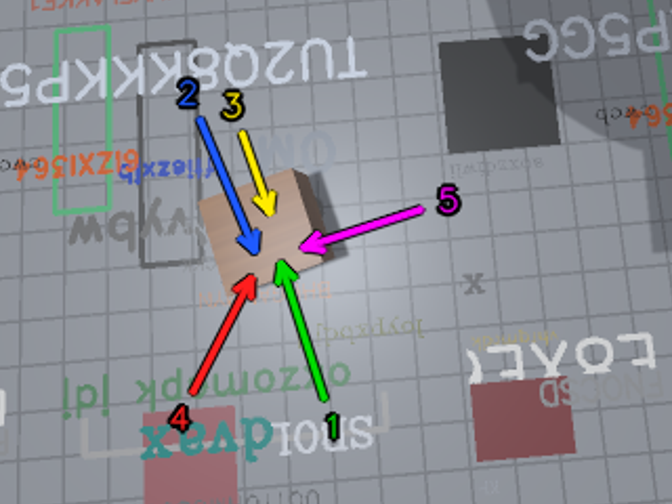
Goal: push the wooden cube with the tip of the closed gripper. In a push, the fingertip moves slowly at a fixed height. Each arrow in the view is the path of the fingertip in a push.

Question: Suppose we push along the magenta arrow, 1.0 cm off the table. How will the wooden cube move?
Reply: It slides, and turns clockwise by about 20° (seen from above).
